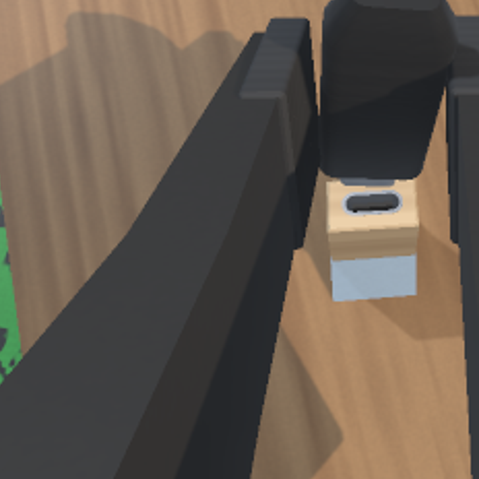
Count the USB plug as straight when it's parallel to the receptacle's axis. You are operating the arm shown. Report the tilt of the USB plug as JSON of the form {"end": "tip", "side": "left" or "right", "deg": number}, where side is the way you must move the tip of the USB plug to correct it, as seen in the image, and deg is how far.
{"end": "tip", "side": "right", "deg": 4}
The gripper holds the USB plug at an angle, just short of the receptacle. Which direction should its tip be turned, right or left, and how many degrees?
Right, 4 degrees
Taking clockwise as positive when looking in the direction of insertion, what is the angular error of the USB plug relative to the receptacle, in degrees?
4°
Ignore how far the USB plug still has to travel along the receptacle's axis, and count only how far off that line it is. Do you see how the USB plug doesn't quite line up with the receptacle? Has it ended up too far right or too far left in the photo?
It's ended up too far left.
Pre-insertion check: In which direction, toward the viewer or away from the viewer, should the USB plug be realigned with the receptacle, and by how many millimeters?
Away from the viewer, 1.1 mm
